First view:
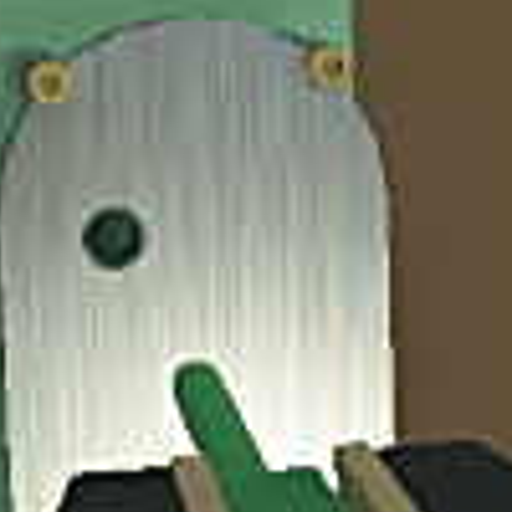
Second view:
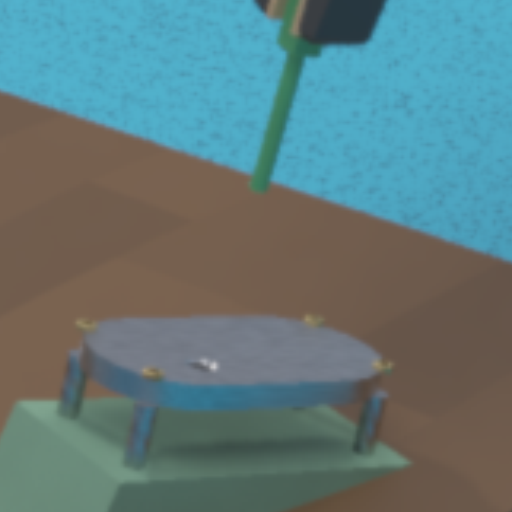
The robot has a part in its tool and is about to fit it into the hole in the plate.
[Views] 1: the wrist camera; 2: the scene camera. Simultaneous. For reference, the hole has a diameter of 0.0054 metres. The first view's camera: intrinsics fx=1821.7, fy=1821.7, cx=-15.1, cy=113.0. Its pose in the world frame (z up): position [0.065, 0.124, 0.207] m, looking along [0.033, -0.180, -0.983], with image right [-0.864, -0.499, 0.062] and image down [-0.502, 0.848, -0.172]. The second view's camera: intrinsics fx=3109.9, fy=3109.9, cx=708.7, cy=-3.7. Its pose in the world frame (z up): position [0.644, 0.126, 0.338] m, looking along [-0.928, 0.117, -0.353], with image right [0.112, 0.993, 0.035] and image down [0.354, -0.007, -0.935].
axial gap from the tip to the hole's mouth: 38.8 mm
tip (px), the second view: (258, 189)
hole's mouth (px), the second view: (201, 364)
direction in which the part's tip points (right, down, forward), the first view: [-0.01, -0.11, 0.99]
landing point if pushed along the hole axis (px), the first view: (119, 286)
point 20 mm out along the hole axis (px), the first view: (149, 277)
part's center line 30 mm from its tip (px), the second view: (296, 56)
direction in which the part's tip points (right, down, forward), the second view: [-0.29, 0.93, 0.22]
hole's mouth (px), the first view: (114, 238)
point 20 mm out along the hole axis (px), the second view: (221, 275)
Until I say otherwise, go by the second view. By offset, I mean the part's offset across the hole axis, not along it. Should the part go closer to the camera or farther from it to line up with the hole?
Closer
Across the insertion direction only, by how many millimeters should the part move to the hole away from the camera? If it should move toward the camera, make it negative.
-3.0 mm
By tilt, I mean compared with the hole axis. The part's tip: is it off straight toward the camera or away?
Away, by 3°.
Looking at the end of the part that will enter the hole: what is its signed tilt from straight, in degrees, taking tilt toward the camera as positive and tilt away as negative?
-3°
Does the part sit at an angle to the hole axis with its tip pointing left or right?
left
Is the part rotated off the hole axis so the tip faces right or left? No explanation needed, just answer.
left
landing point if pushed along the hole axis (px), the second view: (219, 363)
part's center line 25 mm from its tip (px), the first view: (245, 490)
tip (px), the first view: (196, 384)
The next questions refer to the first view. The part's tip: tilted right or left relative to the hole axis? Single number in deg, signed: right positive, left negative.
4
